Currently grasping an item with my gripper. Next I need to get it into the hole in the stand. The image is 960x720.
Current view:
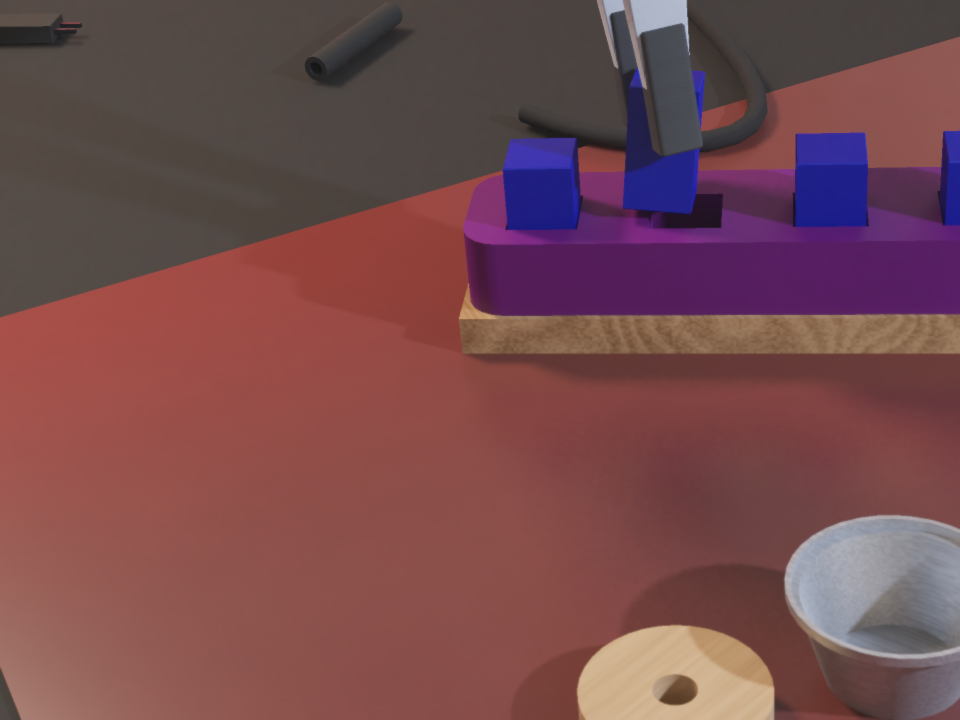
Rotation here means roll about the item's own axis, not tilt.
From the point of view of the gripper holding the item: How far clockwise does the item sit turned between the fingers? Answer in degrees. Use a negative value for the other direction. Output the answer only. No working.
21
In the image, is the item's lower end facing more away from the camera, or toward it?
Away
